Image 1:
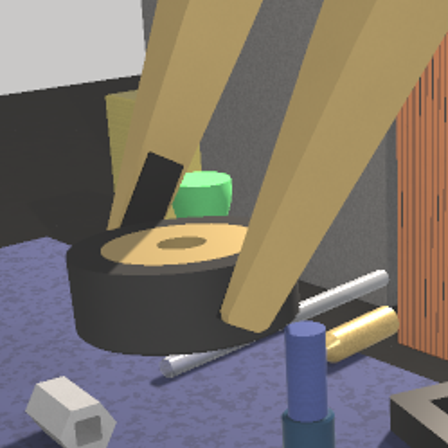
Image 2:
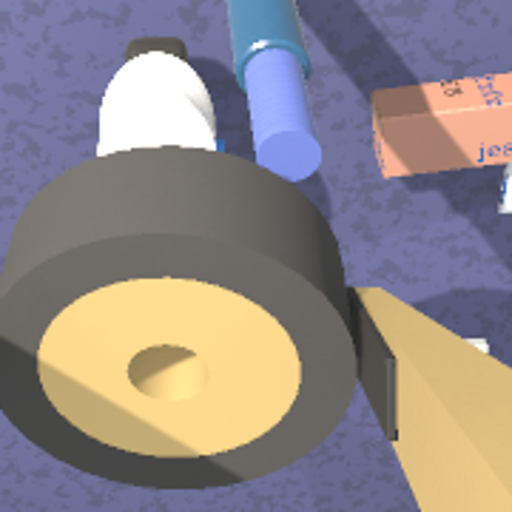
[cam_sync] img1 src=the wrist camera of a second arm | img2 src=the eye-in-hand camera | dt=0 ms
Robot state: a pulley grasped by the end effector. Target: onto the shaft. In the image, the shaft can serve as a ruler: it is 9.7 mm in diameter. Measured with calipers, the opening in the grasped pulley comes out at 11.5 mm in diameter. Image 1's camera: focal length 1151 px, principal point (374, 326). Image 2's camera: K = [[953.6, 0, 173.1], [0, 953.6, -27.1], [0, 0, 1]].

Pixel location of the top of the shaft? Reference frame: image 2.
(289, 156)
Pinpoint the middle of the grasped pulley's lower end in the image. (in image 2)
(174, 274)
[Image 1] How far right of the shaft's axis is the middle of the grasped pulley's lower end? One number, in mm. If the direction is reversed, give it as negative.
-27
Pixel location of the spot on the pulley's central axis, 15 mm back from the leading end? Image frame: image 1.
(182, 256)
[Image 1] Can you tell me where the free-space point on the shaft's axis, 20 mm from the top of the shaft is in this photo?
(301, 246)
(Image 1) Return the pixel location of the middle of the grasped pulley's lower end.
(189, 318)
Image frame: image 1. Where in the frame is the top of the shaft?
(304, 328)
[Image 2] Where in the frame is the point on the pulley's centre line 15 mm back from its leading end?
(169, 354)
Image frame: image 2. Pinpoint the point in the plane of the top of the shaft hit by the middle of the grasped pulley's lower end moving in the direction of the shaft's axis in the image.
(174, 262)
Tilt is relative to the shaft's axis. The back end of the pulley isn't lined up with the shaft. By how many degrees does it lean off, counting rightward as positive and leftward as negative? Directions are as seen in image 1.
-2.0°
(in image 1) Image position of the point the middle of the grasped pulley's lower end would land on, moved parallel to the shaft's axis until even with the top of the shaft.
(190, 328)
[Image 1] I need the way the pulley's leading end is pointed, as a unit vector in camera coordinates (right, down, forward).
[0.05, 0.94, 0.32]
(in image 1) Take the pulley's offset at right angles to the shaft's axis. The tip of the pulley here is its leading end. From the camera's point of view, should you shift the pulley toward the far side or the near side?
The near side
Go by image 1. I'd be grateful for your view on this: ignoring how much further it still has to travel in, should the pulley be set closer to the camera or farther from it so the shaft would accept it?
closer
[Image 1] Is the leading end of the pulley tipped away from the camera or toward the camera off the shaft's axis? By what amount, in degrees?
Toward, 2.7 degrees
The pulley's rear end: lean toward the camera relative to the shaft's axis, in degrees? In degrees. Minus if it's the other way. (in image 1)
-2.7
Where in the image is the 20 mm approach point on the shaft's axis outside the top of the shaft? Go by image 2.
(307, 255)
